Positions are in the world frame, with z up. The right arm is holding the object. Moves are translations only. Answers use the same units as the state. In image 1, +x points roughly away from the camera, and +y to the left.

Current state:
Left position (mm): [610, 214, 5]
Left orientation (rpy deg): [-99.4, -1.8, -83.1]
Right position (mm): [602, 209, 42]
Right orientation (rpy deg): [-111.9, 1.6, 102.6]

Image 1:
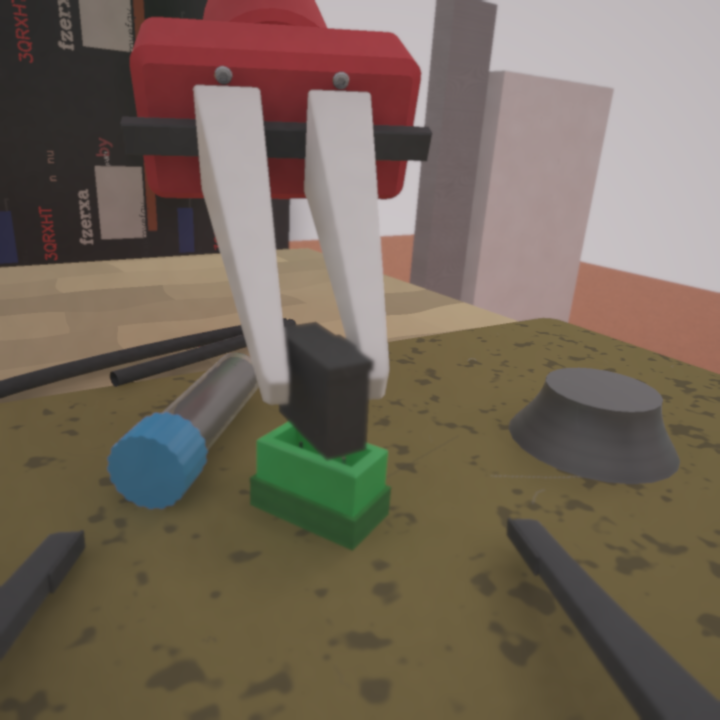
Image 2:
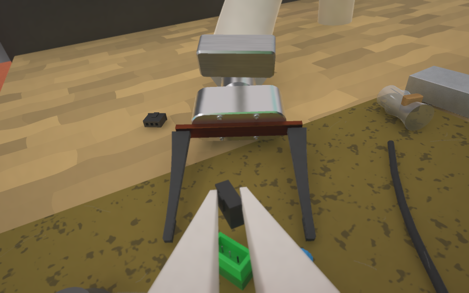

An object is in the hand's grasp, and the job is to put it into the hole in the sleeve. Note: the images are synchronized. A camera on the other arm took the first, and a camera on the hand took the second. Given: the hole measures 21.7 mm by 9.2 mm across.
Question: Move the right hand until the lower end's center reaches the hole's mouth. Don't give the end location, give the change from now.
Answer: [16, 1, -12]
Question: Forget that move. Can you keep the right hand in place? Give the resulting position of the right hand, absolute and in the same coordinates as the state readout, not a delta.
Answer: [602, 209, 42]
